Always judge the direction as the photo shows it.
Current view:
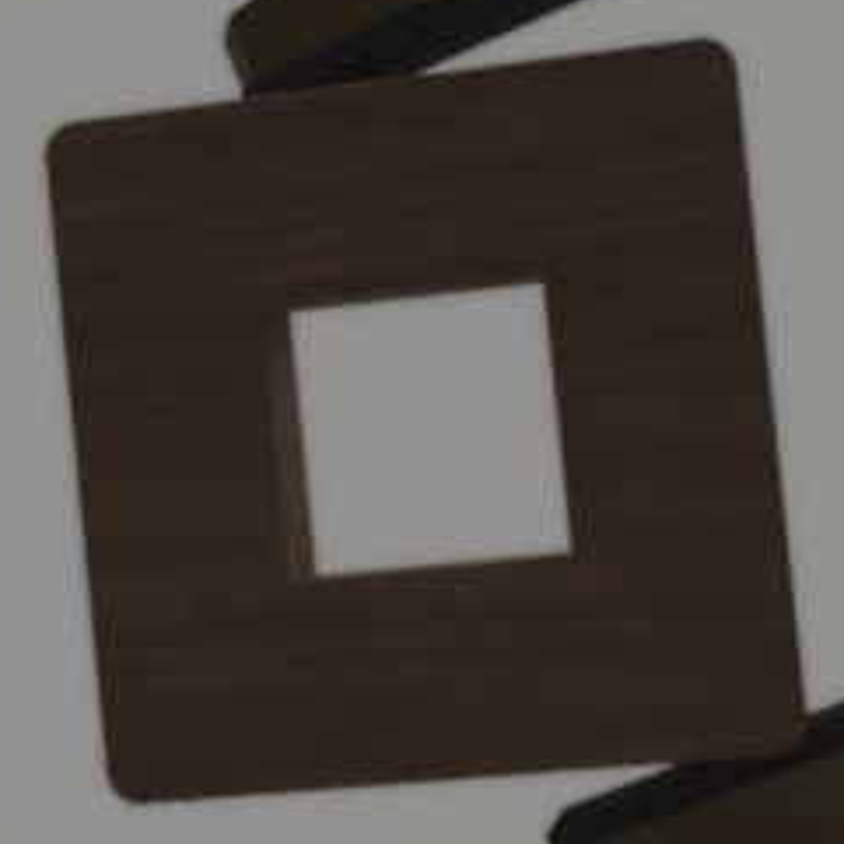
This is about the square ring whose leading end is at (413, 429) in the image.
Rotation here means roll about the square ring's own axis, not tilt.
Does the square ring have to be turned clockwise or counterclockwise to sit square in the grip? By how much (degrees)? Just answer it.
17° counterclockwise
